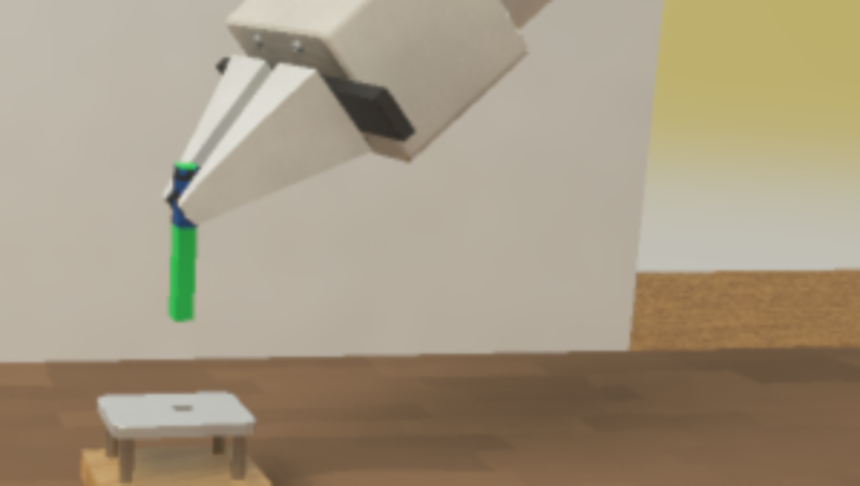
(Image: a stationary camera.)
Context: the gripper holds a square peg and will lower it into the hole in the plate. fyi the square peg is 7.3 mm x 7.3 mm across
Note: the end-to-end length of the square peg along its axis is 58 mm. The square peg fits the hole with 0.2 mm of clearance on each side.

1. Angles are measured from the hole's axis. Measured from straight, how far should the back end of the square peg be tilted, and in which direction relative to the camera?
9°, away from the camera
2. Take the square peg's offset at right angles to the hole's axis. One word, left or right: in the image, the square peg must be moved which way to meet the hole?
right
